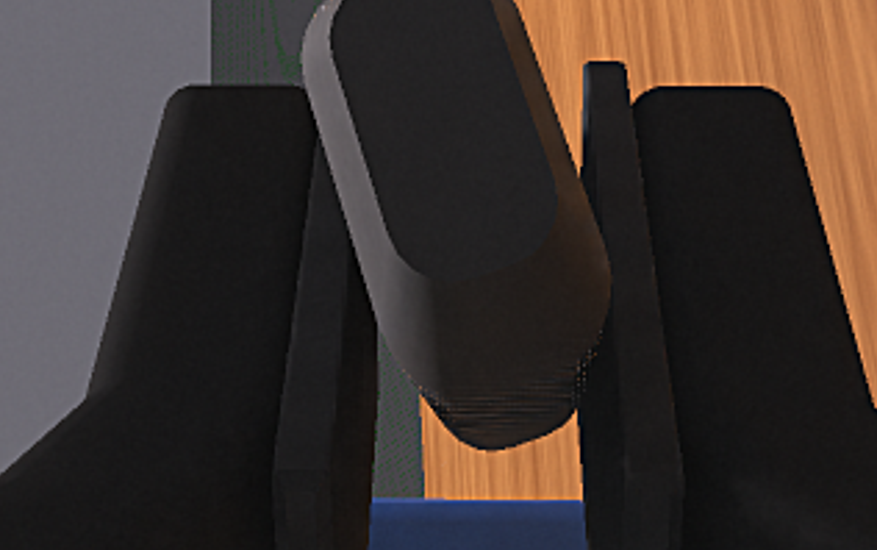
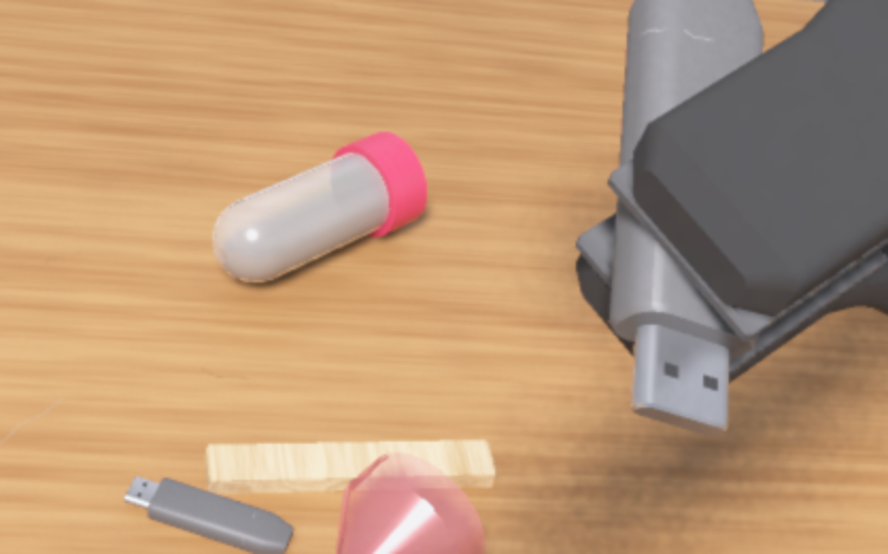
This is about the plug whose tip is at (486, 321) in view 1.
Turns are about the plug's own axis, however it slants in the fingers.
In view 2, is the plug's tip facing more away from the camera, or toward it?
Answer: toward
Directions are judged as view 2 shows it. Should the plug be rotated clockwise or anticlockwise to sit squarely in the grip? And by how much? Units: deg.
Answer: 19 degrees anticlockwise
